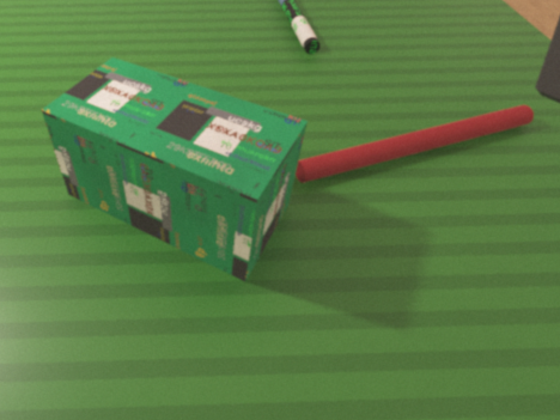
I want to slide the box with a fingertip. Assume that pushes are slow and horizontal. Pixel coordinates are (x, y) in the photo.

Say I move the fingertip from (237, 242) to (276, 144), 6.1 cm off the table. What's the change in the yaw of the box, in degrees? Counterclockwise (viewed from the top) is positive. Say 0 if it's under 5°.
35
